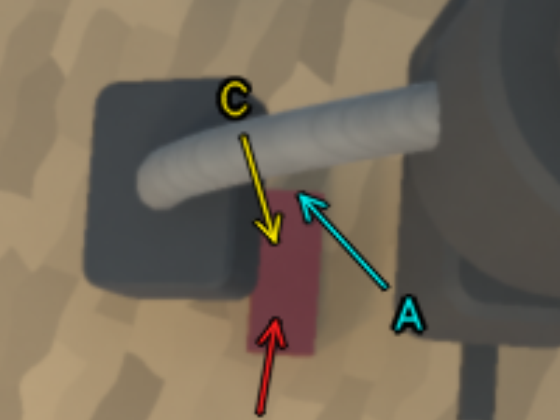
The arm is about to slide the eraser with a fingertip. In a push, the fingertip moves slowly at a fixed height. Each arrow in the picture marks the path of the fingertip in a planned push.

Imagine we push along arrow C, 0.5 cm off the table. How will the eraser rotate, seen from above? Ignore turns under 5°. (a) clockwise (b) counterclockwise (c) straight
c
